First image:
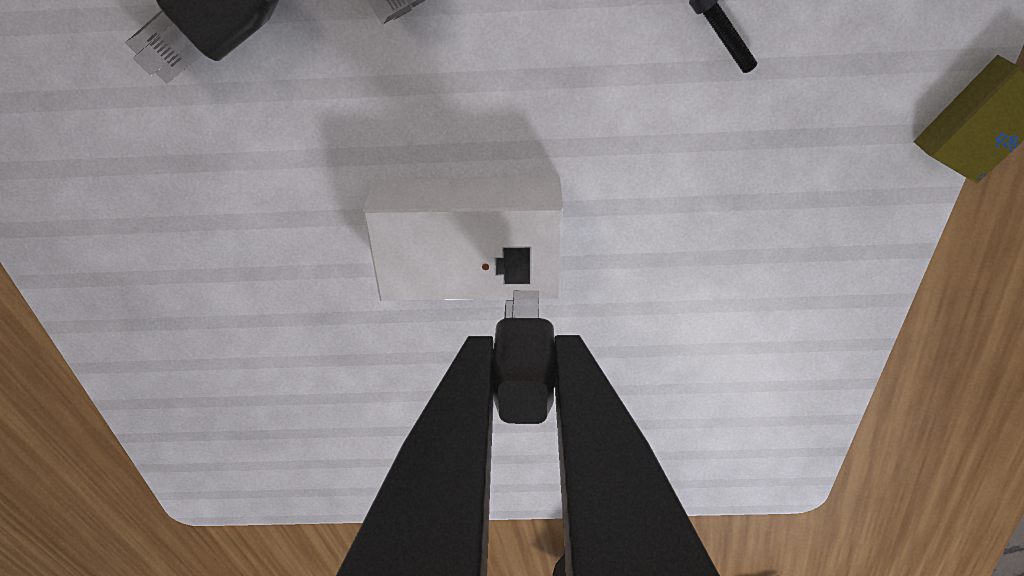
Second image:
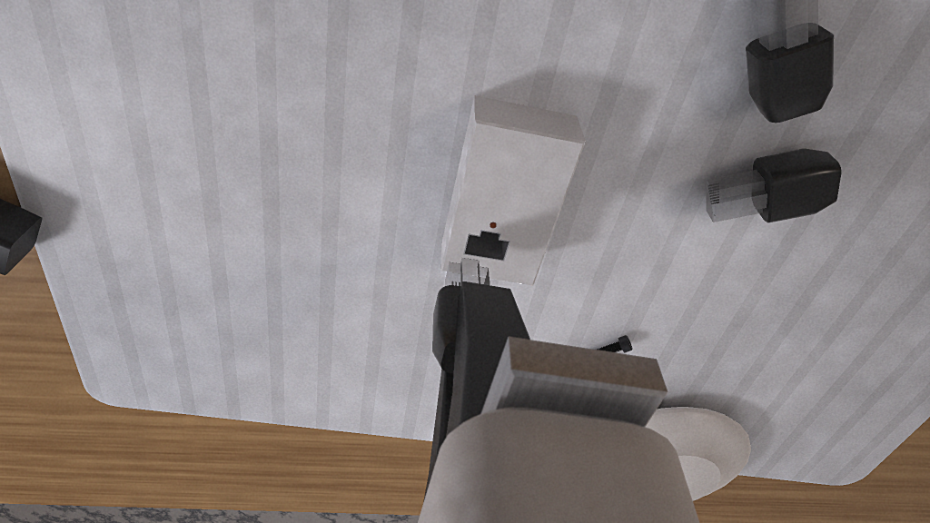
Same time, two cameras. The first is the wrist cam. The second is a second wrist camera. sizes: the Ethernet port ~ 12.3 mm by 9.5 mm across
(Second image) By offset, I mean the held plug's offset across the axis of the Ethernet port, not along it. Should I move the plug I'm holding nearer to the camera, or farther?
I should move it nearer.
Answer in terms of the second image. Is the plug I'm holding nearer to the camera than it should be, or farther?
It's farther than it should be.
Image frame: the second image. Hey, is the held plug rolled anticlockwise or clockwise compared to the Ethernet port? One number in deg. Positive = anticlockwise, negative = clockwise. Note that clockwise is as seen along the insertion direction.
0
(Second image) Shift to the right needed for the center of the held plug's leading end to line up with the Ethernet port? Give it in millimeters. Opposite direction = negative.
6.1
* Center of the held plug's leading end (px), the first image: (526, 307)
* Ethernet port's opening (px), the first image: (516, 266)
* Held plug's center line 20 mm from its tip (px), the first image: (524, 358)
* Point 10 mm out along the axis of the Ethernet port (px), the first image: (516, 288)
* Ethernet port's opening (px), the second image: (486, 247)
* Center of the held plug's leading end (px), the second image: (466, 273)
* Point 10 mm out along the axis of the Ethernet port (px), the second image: (487, 268)
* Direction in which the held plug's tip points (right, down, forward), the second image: [-0.03, -0.59, 0.81]
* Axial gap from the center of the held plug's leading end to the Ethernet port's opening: 10.9 mm
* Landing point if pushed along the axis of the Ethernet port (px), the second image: (466, 251)
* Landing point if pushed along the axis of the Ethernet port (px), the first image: (526, 282)
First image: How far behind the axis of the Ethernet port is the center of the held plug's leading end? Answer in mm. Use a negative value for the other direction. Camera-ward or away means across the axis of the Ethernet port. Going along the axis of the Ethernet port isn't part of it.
5.7
